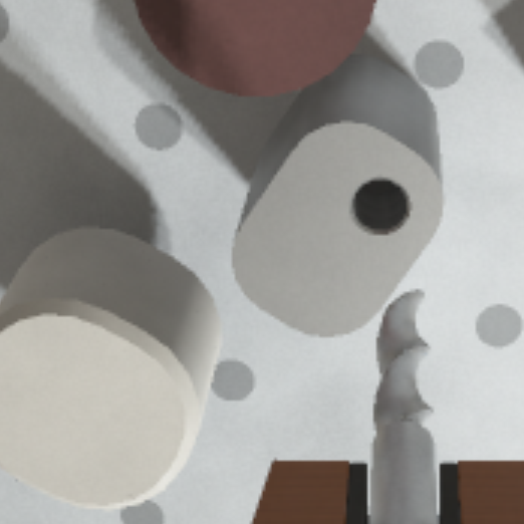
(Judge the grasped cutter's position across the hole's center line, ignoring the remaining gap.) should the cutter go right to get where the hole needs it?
no
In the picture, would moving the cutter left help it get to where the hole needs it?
Yes
